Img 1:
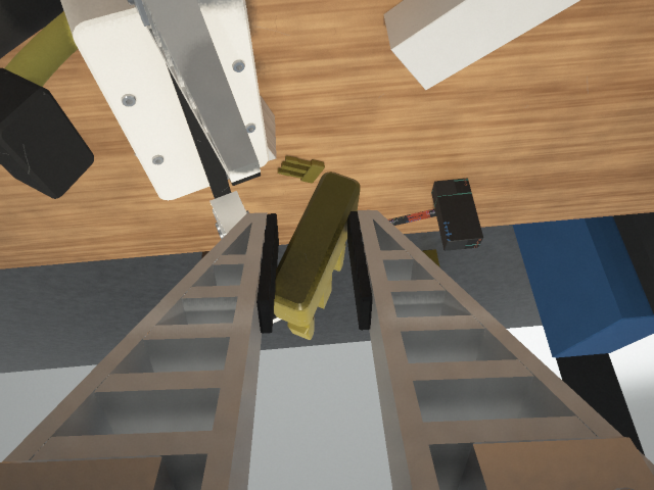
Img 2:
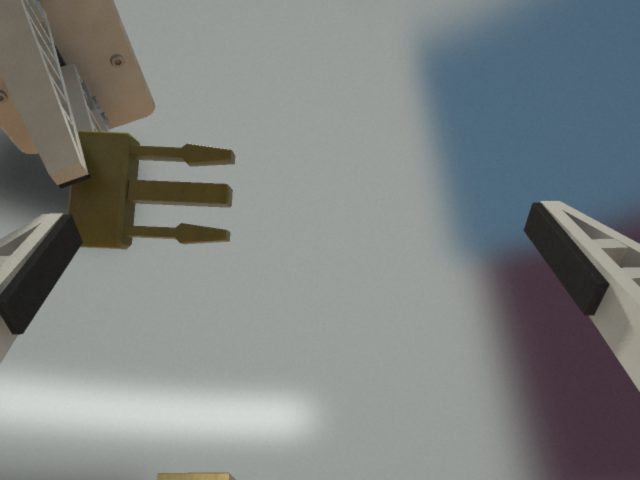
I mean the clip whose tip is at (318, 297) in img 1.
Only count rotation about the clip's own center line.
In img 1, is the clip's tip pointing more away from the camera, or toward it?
away

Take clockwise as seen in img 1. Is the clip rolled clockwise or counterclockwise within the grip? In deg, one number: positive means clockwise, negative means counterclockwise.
24

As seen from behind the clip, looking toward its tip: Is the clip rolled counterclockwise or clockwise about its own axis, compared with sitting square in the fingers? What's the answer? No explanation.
clockwise

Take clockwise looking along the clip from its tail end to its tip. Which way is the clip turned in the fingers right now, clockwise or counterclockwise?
clockwise
